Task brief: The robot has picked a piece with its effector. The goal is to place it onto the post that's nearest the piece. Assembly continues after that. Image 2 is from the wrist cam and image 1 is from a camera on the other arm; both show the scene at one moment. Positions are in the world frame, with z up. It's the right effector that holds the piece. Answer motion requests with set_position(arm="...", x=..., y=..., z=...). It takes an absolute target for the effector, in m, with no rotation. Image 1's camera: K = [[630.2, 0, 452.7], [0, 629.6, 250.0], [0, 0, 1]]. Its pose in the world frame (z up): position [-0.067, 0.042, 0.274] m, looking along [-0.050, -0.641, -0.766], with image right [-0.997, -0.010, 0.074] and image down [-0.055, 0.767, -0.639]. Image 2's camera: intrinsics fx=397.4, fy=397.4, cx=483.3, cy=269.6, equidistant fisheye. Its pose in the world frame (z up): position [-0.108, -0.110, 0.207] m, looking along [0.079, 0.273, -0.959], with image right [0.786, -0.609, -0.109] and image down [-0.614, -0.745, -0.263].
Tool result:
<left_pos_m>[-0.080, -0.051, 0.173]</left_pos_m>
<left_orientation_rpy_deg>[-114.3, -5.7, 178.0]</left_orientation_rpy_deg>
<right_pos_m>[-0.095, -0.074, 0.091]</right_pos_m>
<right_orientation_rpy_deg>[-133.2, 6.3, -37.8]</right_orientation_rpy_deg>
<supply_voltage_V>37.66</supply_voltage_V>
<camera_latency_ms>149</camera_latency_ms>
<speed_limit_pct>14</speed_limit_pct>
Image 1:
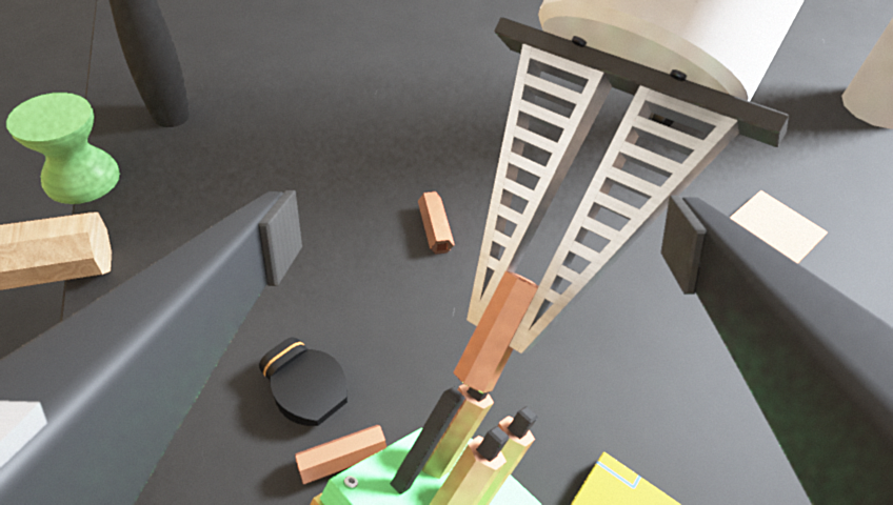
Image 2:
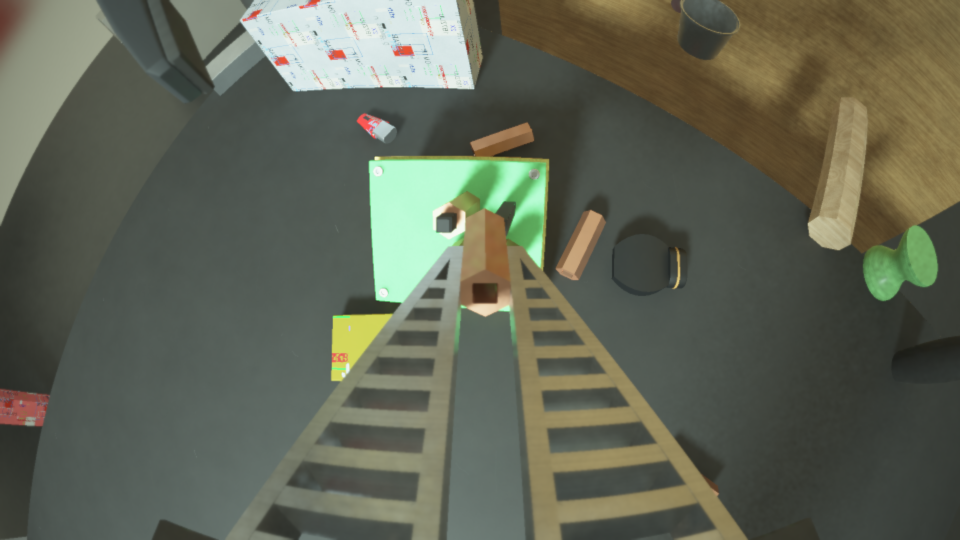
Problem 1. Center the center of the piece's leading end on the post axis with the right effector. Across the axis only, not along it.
set_position(arm="right", x=-0.093, y=-0.078, z=0.090)
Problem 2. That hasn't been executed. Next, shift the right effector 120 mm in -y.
set_position(arm="right", x=-0.095, y=-0.194, z=0.091)
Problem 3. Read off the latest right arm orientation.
[-133.2, 6.3, -37.8]
